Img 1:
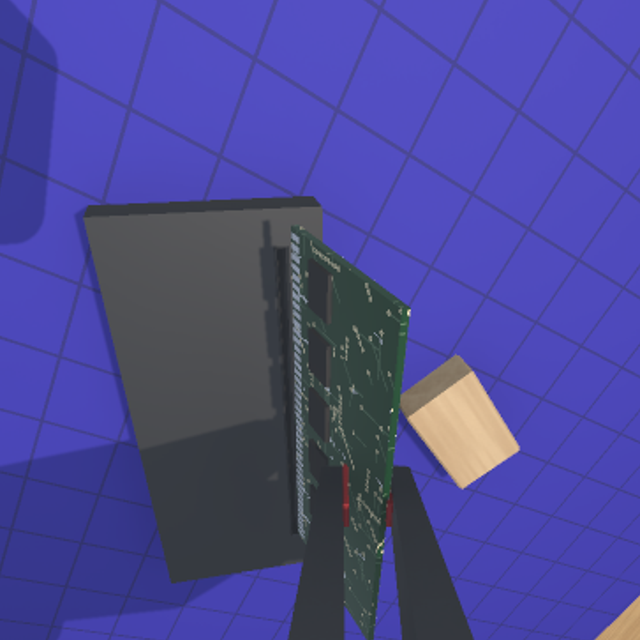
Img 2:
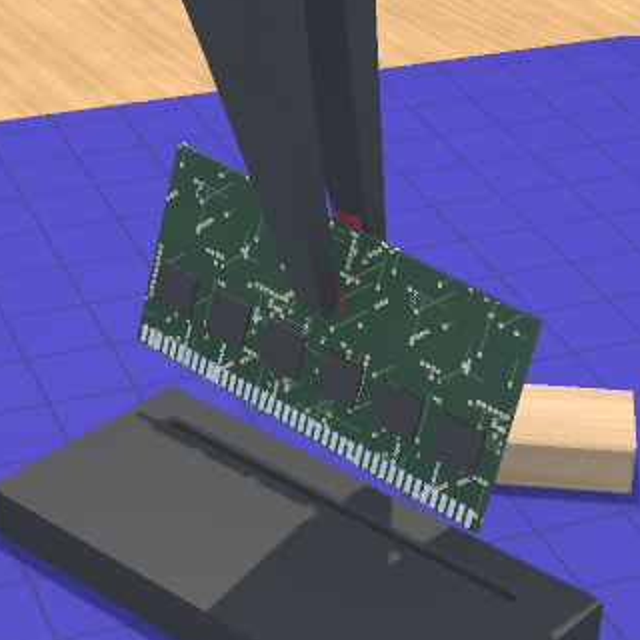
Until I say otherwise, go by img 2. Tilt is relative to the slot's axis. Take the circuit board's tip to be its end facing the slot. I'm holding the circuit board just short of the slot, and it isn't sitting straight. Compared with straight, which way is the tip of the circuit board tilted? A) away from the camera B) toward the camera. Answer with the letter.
B
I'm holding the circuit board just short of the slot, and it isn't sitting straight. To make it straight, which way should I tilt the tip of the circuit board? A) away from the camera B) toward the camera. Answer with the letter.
A
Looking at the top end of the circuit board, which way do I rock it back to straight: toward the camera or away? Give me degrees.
Toward the camera, 9°
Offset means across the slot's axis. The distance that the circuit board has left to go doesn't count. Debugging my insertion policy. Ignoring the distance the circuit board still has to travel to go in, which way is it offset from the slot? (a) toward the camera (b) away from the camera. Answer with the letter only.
b
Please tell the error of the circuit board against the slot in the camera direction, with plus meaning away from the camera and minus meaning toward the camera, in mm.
+6.2 mm
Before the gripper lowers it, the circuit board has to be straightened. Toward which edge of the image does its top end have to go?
Left
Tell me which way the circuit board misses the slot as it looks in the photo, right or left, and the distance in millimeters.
Left, 6.8 millimeters
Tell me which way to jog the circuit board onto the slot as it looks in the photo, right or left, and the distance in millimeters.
Right, 6.8 millimeters
